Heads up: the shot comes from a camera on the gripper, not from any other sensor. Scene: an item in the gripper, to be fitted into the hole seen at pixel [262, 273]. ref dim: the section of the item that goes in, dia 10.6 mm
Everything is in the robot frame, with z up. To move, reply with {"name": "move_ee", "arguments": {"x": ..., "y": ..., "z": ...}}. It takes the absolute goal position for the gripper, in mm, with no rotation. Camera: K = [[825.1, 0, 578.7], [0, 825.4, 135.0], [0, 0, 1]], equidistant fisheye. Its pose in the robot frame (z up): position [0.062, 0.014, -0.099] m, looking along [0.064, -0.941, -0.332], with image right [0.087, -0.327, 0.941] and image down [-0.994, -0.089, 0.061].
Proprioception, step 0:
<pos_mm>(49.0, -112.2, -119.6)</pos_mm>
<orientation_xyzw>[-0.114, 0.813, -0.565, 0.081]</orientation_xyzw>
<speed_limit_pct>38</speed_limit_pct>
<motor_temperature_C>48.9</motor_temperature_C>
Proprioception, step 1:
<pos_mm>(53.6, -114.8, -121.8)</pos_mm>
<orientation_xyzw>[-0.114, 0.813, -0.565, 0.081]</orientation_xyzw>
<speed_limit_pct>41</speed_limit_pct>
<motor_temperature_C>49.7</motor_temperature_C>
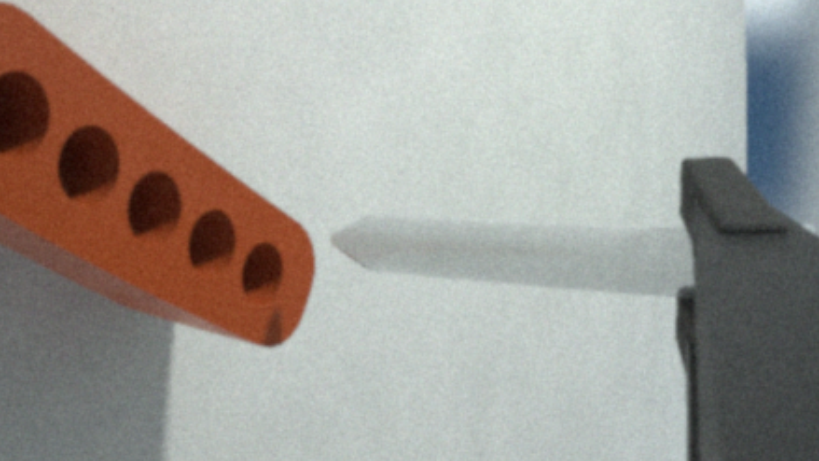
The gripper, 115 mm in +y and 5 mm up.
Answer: {"name": "move_ee", "arguments": {"x": 53.6, "y": 0.2, "z": -116.8}}

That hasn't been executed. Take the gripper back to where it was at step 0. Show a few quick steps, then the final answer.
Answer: Now at (53.6, -114.8, -121.8)
Move by (-4.6, 2.6, 2.2)
x: 53.6 - 4.6 = 49.0
y: -114.8 + 2.6 = -112.2
z: -121.8 + 2.2 = -119.6
Final answer: {"name": "move_ee", "arguments": {"x": 49.0, "y": -112.2, "z": -119.6}}

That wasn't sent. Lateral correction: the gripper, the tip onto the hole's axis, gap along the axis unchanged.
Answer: {"name": "move_ee", "arguments": {"x": 45.3, "y": -107.9, "z": -121.8}}
